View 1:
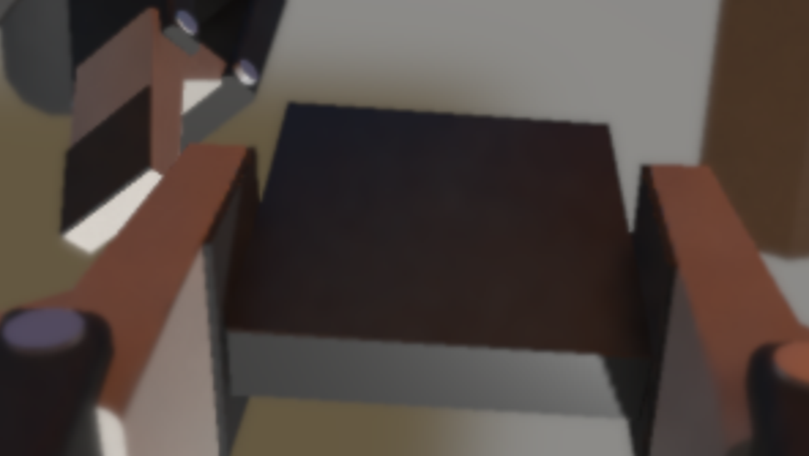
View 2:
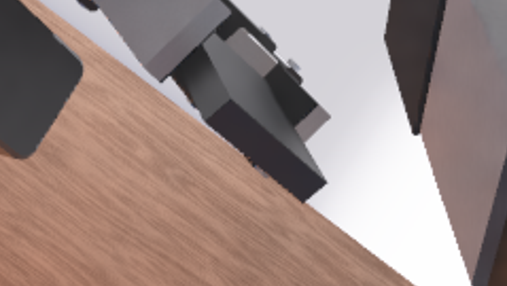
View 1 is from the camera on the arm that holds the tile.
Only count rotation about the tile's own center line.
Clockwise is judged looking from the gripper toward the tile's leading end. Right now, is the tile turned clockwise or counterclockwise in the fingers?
Clockwise
